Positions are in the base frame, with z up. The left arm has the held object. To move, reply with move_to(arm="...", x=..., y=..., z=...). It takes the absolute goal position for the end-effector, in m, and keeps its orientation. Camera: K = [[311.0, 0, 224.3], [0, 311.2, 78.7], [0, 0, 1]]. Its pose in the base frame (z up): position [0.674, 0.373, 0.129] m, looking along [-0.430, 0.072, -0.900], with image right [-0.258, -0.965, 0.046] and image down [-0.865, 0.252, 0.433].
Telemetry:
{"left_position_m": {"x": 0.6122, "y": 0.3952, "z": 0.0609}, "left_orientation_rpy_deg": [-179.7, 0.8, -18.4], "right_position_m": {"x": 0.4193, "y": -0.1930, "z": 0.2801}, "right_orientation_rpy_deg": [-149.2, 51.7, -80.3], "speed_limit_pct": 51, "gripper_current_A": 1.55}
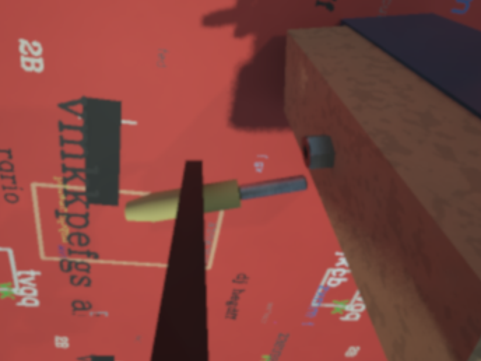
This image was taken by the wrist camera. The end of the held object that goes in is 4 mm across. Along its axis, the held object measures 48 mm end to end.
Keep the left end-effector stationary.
move_to(arm="left", x=0.6122, y=0.3952, z=0.0609)
